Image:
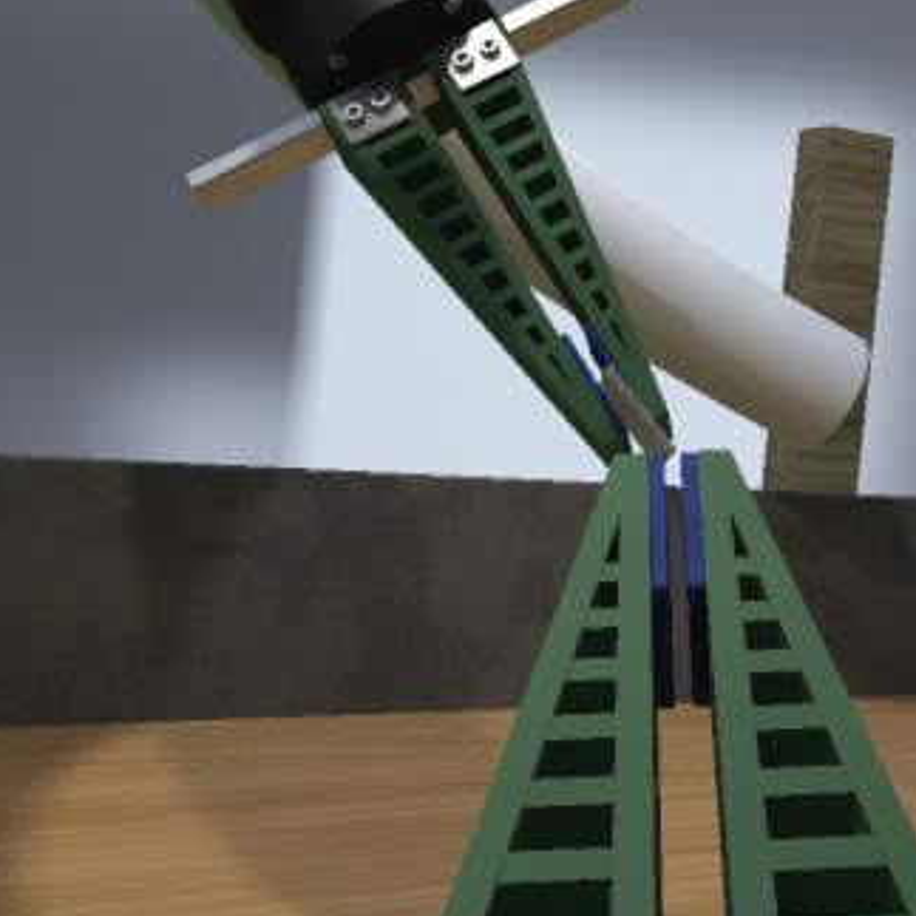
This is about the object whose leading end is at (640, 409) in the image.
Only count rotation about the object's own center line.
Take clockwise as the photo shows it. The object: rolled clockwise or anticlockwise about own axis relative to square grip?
Anticlockwise
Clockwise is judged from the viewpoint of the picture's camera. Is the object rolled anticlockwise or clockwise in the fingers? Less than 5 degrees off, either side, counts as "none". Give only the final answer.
Anticlockwise
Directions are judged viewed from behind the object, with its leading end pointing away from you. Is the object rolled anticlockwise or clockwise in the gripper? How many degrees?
Clockwise, 8 degrees
